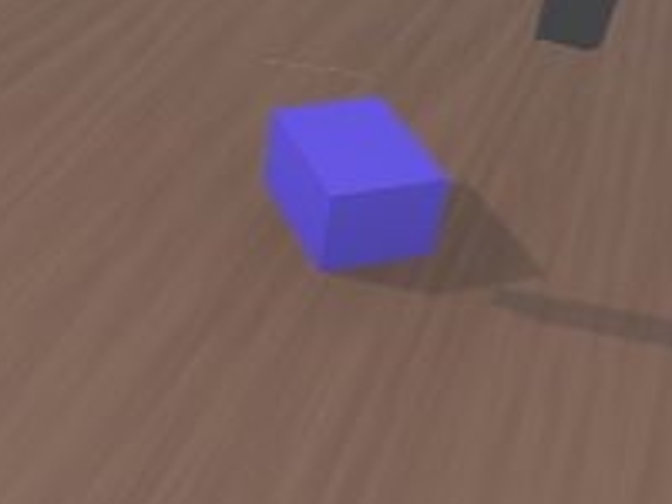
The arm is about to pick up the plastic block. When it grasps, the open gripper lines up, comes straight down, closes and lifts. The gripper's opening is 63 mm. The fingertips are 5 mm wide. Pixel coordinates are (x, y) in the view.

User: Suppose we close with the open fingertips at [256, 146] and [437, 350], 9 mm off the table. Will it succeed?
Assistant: No
